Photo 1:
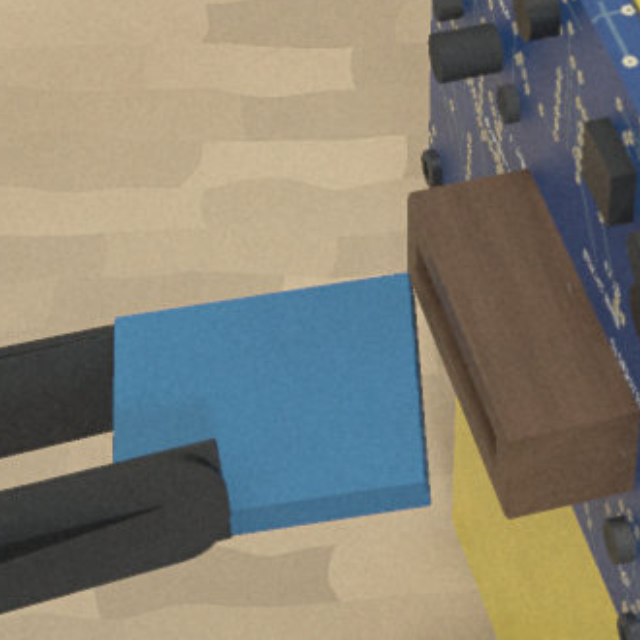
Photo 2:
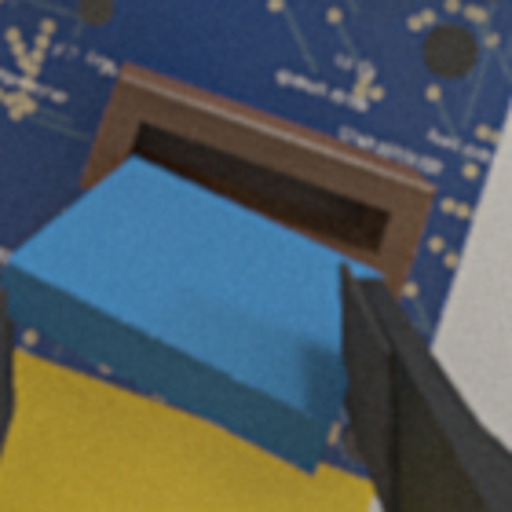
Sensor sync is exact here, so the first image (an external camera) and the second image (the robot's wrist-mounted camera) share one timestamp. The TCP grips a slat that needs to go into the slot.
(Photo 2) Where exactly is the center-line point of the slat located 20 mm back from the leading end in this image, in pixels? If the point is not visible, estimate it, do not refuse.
(206,291)
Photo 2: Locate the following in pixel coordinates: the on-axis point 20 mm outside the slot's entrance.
(270,222)
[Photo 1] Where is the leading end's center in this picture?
(420,385)
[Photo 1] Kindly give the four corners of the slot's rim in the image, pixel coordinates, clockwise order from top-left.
(416,241), (496,437), (495,468), (415,272)
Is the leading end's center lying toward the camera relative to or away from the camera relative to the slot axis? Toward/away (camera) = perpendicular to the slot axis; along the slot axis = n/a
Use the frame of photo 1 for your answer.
away
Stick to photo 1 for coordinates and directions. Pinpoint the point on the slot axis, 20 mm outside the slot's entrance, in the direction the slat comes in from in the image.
(299,385)
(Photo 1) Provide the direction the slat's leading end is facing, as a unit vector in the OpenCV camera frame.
[0.99, -0.16, -0.04]
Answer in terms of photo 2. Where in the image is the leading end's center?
(247,233)
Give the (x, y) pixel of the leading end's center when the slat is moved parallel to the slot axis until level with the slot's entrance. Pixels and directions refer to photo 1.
(454,378)
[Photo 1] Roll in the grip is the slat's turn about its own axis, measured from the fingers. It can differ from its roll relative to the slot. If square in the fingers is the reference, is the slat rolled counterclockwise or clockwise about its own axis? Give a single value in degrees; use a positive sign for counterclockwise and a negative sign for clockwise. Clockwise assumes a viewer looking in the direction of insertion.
-22
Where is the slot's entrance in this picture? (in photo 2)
(258,187)
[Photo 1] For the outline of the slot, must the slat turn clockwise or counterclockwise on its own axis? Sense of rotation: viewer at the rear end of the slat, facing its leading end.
counterclockwise
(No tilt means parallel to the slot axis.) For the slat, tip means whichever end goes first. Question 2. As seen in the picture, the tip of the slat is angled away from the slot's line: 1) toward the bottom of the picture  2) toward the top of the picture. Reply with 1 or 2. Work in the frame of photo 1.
1
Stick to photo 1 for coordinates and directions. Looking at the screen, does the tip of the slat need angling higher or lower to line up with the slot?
Higher
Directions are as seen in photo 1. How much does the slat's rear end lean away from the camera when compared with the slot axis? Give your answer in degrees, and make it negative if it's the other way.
16
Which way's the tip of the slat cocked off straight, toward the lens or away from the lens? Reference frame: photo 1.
Toward
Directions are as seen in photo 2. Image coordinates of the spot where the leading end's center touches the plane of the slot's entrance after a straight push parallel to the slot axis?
(245,224)
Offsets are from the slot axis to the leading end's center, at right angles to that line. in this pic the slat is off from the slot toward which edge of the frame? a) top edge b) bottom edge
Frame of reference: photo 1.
b
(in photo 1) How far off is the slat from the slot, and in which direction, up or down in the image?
3.1 mm down
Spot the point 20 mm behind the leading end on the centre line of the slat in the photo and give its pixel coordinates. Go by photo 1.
(263,409)
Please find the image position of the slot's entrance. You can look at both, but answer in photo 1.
(454,352)
